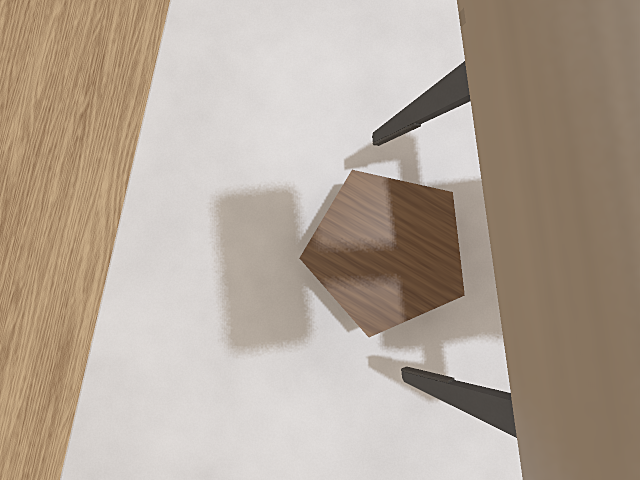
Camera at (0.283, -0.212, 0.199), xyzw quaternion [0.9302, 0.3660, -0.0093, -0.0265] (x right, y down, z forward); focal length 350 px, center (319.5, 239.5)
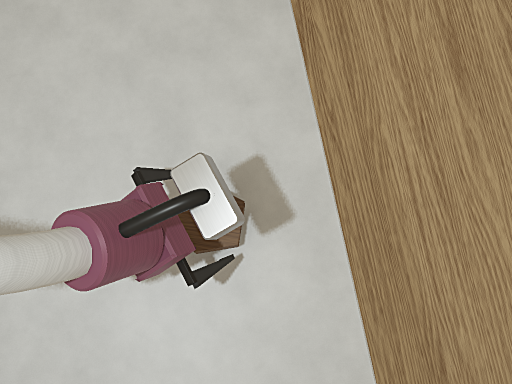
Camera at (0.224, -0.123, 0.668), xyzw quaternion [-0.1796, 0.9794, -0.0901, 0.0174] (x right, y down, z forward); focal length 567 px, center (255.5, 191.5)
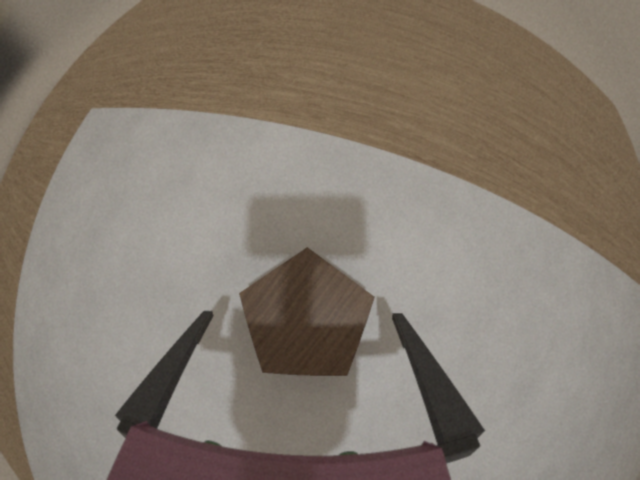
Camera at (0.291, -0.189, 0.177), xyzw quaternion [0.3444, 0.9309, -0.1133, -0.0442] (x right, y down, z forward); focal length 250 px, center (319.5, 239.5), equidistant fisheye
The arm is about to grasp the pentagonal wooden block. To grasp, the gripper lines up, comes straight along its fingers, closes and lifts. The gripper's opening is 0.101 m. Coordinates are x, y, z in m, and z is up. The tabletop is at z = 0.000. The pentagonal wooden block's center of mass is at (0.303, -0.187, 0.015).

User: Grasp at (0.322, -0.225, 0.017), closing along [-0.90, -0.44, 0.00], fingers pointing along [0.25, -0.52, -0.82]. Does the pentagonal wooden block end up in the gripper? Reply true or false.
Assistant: false
